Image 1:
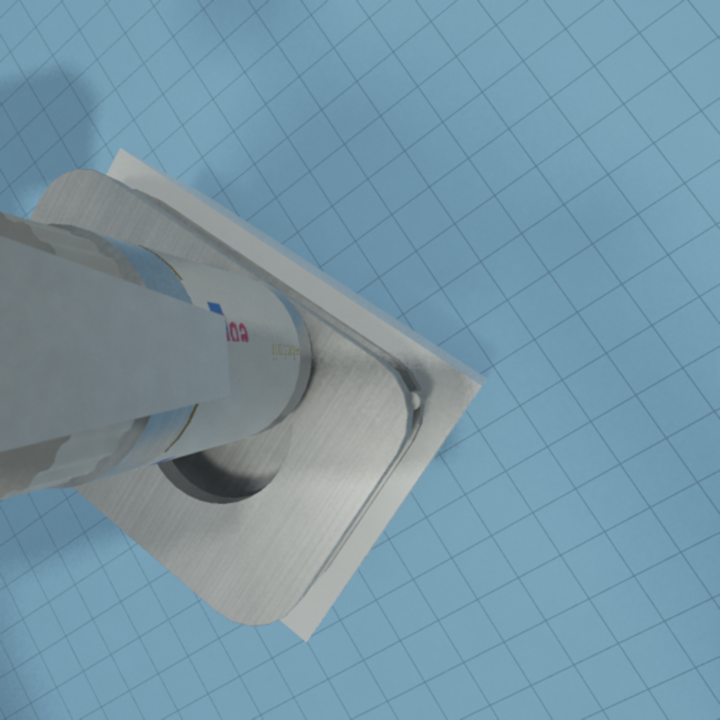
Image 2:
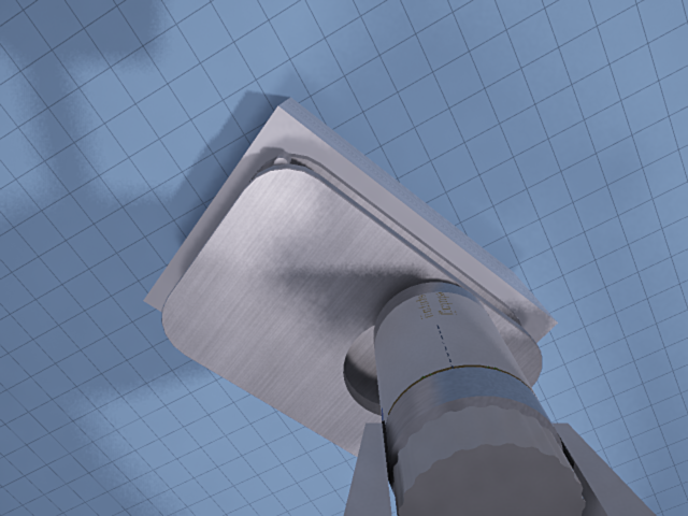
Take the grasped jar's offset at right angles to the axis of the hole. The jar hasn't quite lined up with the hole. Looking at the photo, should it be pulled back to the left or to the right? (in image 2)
It should be pulled back to the left.

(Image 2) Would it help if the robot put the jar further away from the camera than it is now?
Yes

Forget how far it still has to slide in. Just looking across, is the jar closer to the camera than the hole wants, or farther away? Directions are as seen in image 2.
closer

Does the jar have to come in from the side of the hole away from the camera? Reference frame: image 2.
No
